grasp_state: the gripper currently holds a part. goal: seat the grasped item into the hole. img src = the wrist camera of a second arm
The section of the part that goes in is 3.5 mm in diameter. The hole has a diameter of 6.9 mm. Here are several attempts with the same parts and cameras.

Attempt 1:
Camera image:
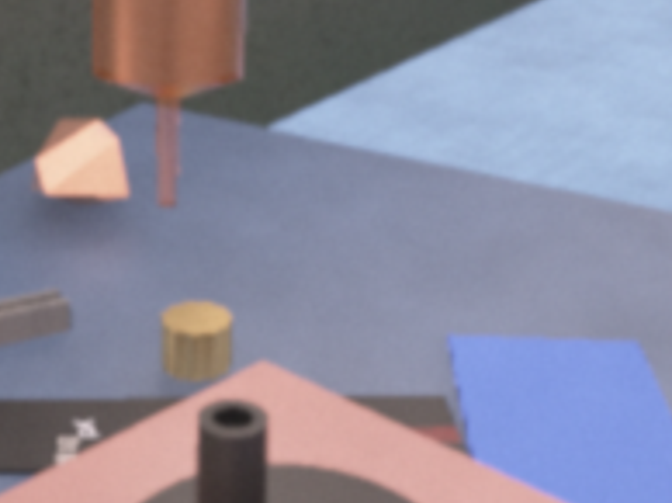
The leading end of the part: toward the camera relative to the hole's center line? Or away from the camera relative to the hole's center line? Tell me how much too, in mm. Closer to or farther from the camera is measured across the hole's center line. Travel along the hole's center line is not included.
2.0 mm away

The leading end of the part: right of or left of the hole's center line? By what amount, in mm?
10.5 mm left

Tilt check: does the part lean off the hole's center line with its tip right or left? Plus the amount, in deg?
0°

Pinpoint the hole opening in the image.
(233, 417)

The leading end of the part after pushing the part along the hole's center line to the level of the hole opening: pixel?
(167, 410)

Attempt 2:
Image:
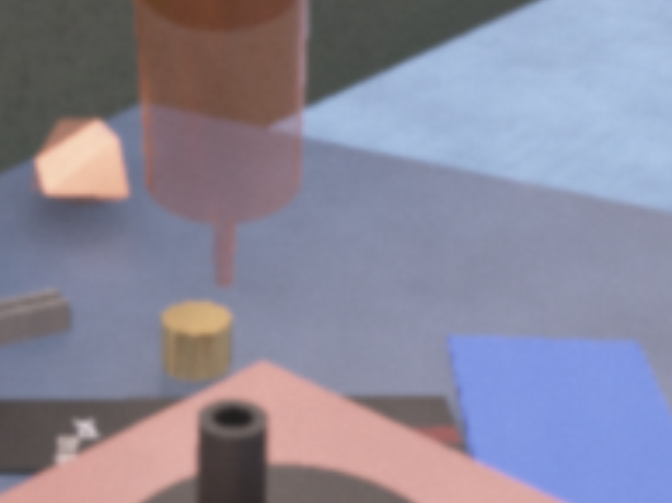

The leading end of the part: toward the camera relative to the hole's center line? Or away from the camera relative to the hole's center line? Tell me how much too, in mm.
4.3 mm toward

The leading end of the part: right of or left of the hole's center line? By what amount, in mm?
1.8 mm left

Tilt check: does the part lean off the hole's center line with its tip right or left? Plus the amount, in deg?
1° right

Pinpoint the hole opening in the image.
(233, 417)

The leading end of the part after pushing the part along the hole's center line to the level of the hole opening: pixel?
(221, 431)

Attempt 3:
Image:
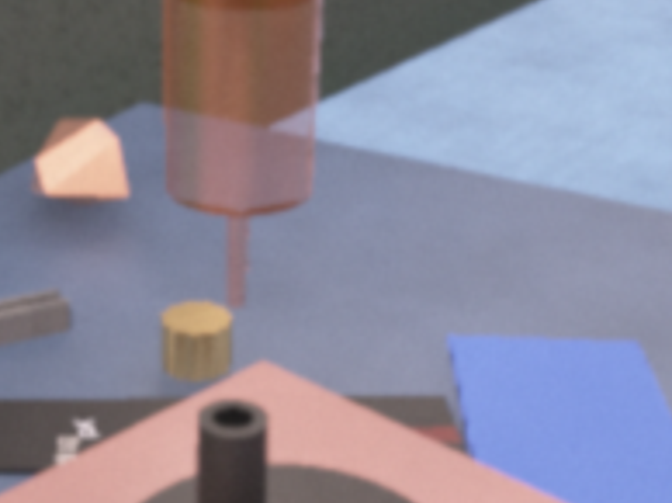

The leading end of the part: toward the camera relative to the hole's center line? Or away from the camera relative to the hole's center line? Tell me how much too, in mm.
0.0 mm

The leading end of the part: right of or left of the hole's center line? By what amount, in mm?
0.0 mm

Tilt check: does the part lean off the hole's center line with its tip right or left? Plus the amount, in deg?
0°

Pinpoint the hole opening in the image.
(233, 417)

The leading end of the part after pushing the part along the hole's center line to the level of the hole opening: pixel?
(233, 417)

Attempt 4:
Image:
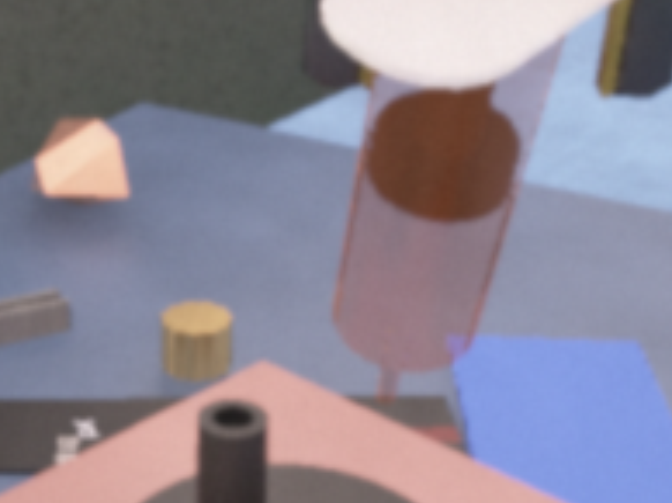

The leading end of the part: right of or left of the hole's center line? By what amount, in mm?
23.8 mm right

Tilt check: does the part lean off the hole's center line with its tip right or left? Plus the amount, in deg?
4° left

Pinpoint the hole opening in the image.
(233, 417)

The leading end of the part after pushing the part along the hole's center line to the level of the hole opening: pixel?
(383, 422)
